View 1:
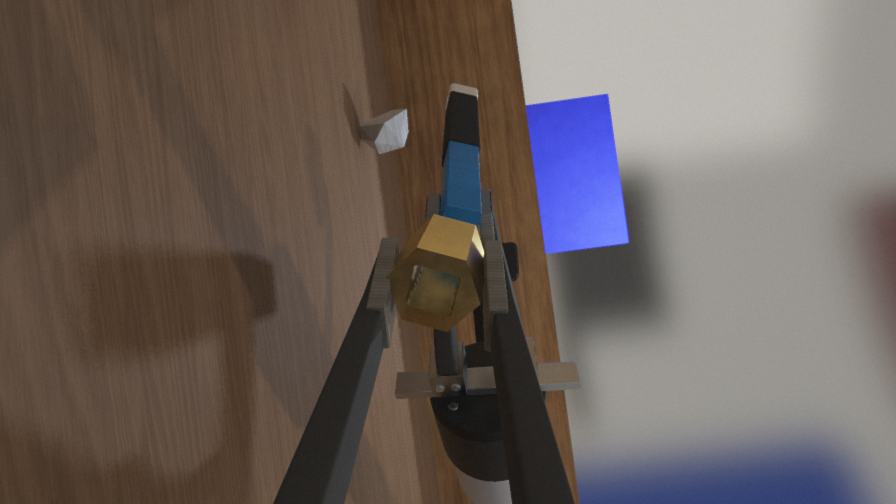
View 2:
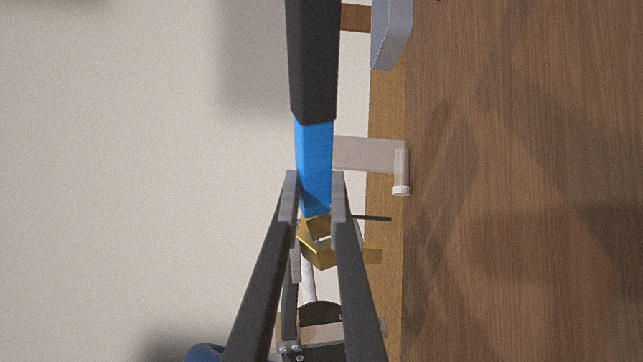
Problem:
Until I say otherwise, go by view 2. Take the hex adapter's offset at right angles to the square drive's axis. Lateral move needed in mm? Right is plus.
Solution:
-4 mm
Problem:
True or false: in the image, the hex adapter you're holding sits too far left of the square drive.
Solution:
False
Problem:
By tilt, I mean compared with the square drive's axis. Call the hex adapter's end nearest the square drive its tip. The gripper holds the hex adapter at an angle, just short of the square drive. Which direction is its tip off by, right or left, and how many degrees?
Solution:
Left, 5 degrees
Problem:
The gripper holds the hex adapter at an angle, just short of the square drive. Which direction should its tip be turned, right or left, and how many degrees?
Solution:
Right, 5 degrees
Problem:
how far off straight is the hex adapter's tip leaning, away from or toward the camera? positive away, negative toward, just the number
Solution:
-15°
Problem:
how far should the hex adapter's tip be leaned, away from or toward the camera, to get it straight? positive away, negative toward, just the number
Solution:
+15°
